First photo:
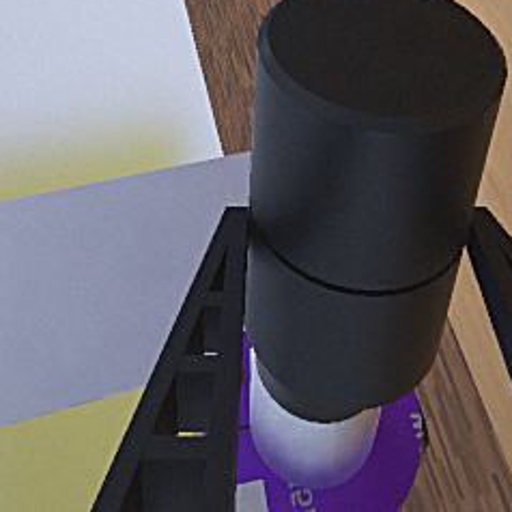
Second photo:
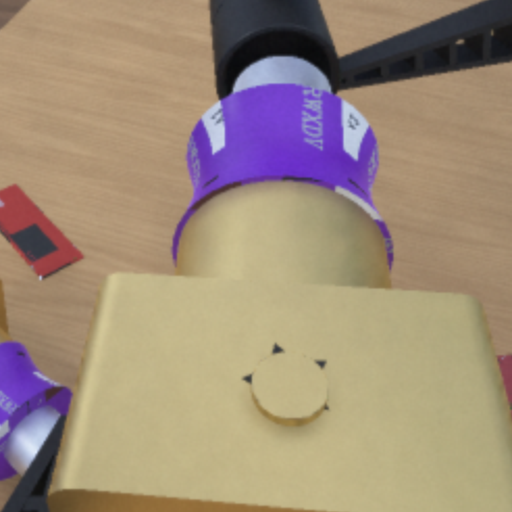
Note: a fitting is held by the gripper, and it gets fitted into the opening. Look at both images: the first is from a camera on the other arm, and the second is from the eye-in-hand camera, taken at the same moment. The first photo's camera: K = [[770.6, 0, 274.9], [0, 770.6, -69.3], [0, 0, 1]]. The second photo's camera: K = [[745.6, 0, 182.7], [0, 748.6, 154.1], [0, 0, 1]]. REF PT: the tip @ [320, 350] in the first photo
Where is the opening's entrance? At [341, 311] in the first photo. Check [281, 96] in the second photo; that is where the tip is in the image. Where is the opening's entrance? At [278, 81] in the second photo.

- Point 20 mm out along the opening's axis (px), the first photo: [330, 381]
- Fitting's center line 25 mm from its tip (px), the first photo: [312, 414]
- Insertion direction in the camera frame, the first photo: [0.05, -0.88, -0.48]
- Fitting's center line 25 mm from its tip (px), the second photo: [281, 160]
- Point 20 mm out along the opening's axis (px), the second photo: [287, 124]
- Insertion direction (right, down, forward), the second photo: [-0.01, -0.60, 0.80]
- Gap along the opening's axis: 11.0 mm
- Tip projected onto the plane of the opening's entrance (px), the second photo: [276, 73]
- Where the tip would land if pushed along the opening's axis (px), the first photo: [326, 310]

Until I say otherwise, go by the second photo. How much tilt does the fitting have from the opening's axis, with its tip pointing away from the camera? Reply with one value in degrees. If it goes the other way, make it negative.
-1

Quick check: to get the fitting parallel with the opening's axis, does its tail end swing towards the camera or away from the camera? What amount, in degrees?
1° towards

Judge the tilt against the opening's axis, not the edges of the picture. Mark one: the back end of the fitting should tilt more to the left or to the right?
right

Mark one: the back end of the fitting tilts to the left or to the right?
left

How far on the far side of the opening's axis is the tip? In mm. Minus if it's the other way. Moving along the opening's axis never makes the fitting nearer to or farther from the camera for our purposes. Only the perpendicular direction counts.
-2.6

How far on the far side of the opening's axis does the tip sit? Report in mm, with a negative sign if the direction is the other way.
-2.6

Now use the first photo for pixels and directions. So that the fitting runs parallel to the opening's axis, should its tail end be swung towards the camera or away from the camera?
Towards
